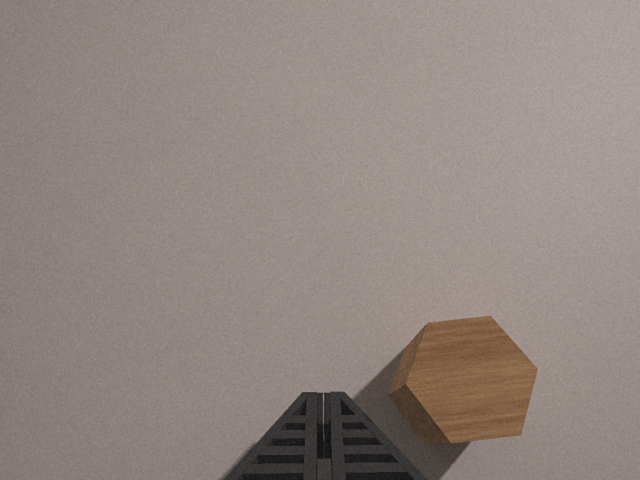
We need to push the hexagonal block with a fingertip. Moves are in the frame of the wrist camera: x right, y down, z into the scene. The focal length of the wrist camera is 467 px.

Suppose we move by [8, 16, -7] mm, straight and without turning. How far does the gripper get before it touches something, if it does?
All the way
